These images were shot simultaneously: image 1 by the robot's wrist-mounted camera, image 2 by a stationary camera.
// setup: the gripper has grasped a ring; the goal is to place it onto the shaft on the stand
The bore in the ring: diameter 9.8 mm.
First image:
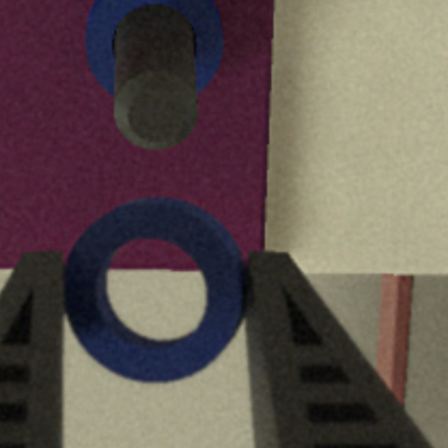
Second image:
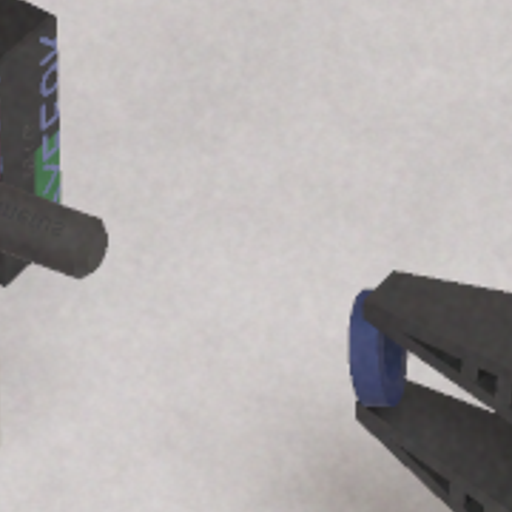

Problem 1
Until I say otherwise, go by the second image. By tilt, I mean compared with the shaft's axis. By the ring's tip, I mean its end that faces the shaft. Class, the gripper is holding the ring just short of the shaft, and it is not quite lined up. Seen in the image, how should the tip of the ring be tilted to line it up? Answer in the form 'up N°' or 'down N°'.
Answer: up 20°
